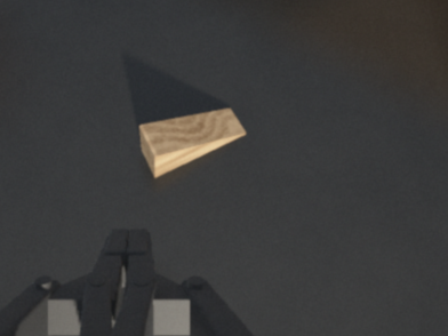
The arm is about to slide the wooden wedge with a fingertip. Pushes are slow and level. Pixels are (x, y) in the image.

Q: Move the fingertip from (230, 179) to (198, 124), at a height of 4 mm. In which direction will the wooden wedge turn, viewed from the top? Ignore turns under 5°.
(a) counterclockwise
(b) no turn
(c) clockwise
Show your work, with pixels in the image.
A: In the image, it goes mostly up.
The center of mass is at (182, 140). Projected to the push's height, it's at (181, 146).
The push's line passes right of the center of mass.
Pushing up, right of the center of mass, turns it counterclockwise.
Answer: a
